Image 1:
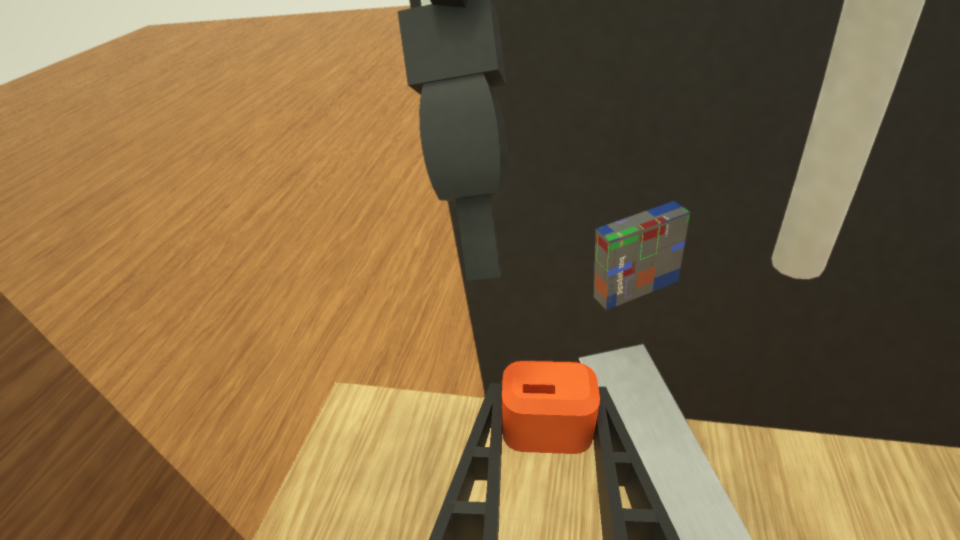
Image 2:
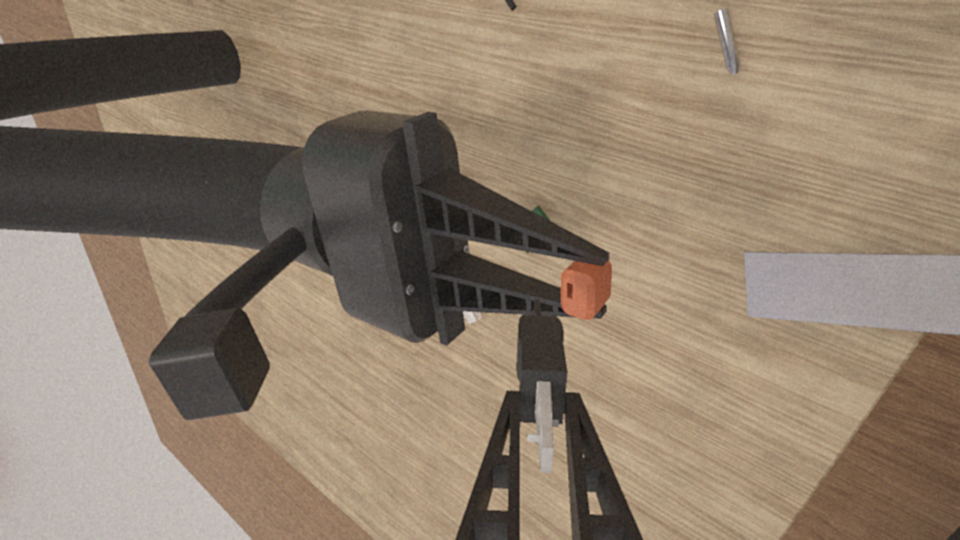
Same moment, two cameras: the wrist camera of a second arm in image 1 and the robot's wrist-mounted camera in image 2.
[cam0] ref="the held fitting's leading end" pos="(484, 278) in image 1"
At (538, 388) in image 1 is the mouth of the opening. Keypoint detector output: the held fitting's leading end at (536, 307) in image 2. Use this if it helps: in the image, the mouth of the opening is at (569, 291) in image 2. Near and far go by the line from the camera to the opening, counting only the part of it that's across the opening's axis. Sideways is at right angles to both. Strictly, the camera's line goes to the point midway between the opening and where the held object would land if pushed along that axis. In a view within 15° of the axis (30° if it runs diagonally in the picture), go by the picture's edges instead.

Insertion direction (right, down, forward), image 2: [0.58, -0.46, 0.67]
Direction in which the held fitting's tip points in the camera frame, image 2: [0.05, -0.40, 0.92]
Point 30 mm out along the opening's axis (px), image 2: (529, 332)
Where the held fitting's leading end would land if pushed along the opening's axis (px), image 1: (488, 375)
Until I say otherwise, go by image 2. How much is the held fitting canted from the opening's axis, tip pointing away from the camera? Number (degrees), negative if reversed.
27.4
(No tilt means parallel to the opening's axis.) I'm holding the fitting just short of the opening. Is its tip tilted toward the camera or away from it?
Away from the camera.
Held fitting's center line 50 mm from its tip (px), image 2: (542, 400)
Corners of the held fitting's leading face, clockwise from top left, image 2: (534, 298), (539, 298), (538, 316), (533, 315)
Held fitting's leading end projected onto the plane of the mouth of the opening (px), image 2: (576, 267)
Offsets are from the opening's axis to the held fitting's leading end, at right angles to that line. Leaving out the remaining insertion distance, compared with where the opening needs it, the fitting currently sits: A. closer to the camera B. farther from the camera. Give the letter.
A
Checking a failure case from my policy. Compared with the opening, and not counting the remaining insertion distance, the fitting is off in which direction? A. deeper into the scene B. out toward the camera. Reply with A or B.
B
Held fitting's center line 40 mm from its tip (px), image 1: (456, 64)
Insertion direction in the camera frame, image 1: [0.02, 0.77, 0.64]
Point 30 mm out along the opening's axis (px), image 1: (545, 288)
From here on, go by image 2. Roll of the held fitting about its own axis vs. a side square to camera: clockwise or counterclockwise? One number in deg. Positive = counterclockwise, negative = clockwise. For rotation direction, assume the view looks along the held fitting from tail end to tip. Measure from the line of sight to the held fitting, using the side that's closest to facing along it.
-6.7
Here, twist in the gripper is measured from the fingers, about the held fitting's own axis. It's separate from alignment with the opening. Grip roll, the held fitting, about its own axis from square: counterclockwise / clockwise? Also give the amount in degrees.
Clockwise, 1.3°
